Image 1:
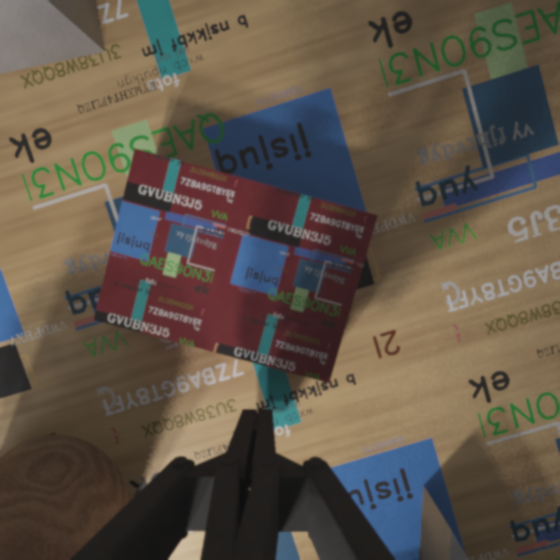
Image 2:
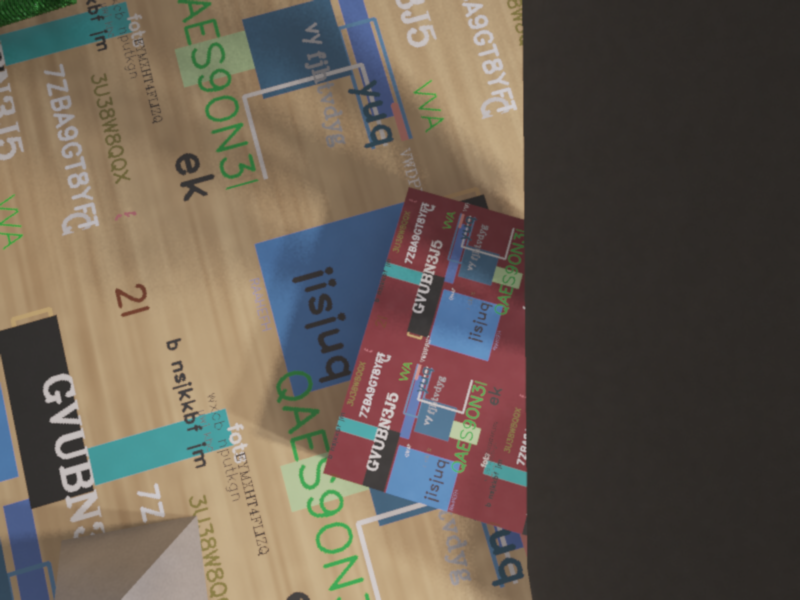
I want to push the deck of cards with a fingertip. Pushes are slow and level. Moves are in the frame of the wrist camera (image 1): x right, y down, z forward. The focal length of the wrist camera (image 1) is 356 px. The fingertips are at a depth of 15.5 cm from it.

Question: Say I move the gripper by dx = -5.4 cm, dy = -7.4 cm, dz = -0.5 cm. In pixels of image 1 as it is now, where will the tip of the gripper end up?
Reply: [128, 257]

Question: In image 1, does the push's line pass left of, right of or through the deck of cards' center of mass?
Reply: Left of it

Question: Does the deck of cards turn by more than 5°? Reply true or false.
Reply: true
